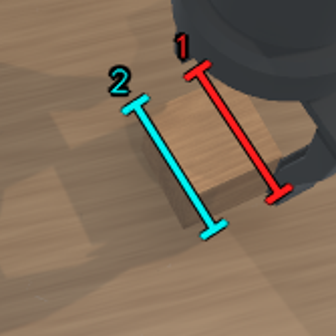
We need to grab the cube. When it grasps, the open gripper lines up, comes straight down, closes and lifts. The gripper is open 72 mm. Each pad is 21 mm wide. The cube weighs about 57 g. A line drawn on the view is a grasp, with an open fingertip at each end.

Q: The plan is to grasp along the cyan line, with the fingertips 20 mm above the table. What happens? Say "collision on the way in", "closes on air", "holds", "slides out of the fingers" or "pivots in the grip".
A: holds
